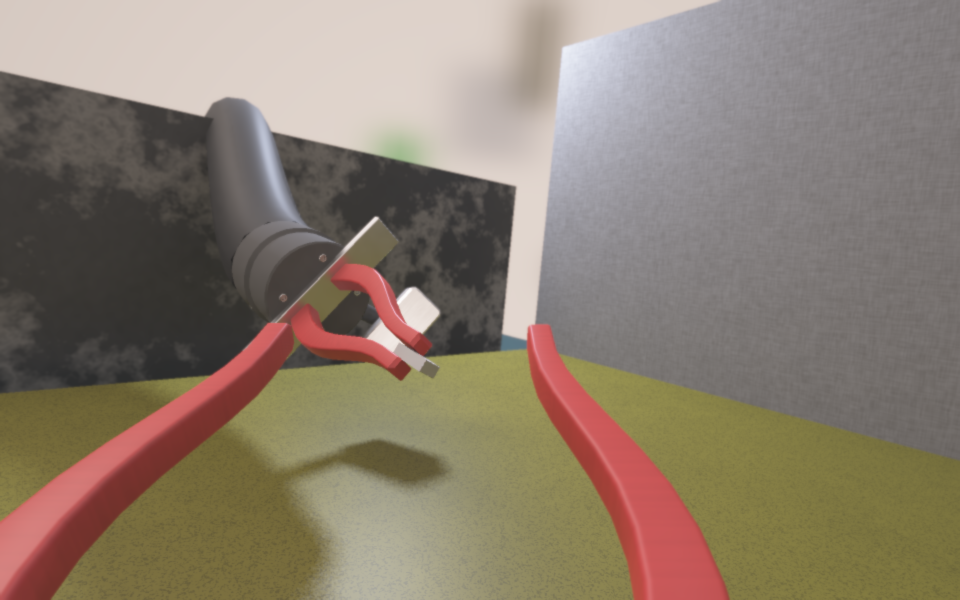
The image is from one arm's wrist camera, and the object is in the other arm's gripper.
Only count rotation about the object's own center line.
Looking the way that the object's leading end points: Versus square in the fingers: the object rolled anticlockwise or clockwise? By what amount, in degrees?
Clockwise, 13 deg
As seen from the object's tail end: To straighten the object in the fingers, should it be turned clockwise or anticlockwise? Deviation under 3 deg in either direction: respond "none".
Anticlockwise
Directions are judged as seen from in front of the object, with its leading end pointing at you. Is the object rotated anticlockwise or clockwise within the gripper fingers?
Anticlockwise
